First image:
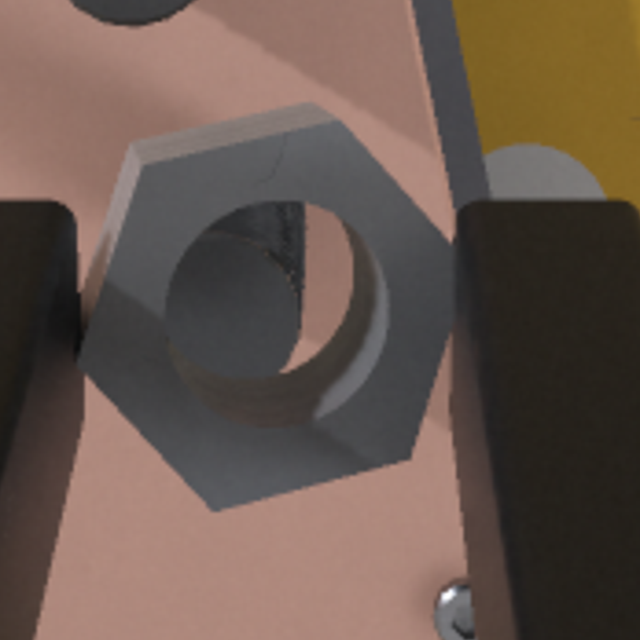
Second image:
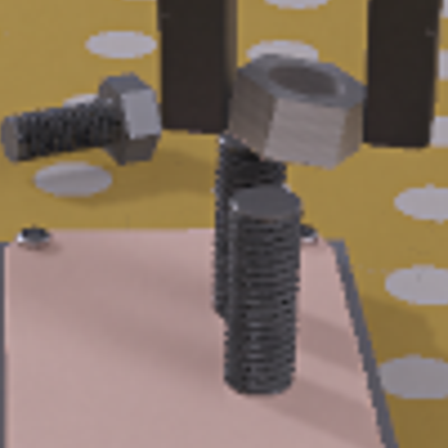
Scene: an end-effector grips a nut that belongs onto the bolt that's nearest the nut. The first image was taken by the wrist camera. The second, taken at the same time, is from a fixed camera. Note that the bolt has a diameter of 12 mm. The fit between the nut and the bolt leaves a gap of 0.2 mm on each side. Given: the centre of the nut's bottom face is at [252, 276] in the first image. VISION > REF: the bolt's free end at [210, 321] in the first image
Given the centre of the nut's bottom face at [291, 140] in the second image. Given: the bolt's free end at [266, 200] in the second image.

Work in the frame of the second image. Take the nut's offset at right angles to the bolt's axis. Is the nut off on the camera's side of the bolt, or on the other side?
the other side
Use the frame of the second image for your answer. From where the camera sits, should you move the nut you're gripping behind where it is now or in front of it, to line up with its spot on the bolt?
In front
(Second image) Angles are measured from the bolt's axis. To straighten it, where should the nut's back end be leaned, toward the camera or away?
It should be leaned toward the camera.
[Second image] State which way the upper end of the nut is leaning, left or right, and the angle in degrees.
Right, 10 degrees
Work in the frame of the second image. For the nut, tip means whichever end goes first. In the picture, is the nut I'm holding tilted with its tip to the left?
Yes
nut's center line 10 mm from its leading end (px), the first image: [277, 313]
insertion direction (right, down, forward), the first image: [0.00, -0.02, 1.00]
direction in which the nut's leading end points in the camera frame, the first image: [-0.17, 0.04, 0.98]
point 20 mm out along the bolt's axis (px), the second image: [271, 82]
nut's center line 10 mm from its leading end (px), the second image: [305, 81]
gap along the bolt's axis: 8 mm
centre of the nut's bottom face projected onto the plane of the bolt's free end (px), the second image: [289, 188]
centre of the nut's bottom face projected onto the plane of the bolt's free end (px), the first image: [258, 243]
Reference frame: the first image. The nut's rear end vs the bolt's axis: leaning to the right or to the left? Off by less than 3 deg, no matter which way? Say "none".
right
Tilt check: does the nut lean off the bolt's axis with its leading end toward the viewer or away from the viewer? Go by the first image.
away
